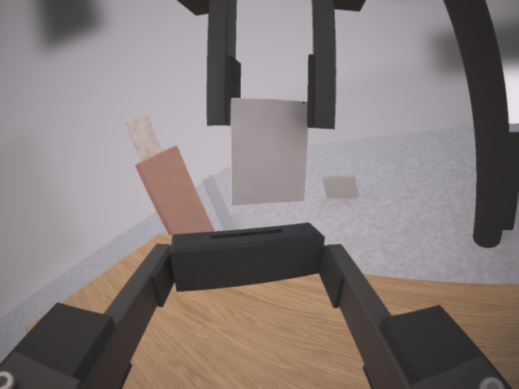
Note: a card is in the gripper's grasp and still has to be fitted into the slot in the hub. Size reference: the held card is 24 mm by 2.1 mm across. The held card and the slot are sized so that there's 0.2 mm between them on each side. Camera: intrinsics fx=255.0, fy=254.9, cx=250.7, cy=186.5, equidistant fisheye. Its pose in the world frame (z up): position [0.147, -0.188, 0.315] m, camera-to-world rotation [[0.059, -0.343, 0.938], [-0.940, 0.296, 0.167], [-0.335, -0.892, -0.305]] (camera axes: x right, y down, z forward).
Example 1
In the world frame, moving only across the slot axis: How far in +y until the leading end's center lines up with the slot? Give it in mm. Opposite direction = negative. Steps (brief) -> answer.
Move right ≈ -6.6 mm, along [0.03, -0.94, -0.34]
Move away from the camera ≈ -1.6 mm, along [1.00, 0.05, -0.06]
y: -6.6 × -0.94 + -1.6 × 0.05 = 6.1 mm
Answer: 6.1
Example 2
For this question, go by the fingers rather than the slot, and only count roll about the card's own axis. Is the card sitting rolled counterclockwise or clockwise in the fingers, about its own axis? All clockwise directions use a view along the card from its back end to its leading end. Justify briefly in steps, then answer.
Across its leading end, its midline runs from [231, 204] to [302, 199]
Square in the fingers, that would run from [232, 199] to [306, 204]
So it's rolled about 25° counterclockwise
Answer: counterclockwise
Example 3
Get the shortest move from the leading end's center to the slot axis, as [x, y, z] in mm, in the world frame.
[-1.7, 6.1, 2.4]
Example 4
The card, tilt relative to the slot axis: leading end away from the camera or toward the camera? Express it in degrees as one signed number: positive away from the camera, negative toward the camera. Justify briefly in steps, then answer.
If it were straight, the card would be seen about 71° from end-on
It's seen about 72° from end-on
Its back end leans 72 - 71 = 1° away from the camera, so its leading end points toward the camera
Answer: -1
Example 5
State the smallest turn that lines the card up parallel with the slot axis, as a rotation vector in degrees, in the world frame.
[0, -1, 0]
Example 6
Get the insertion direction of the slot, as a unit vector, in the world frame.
[-0.08, 0.34, -0.94]
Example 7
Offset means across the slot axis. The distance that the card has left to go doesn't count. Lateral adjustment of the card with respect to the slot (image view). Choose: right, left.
Left
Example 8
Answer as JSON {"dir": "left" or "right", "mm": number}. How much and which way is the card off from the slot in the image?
{"dir": "right", "mm": 6.6}
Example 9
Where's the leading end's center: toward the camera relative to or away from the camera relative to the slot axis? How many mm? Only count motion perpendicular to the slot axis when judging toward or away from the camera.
away, 1.6 mm
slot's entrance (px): [247, 234]
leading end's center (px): [268, 202]
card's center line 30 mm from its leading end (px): [270, 106]
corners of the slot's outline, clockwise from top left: [209, 235], [281, 228], [283, 232], [210, 238]
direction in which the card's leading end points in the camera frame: [-0.01, 0.97, 0.25]
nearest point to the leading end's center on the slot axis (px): [247, 203]
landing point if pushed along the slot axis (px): [267, 232]
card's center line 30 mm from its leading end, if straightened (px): [270, 106]
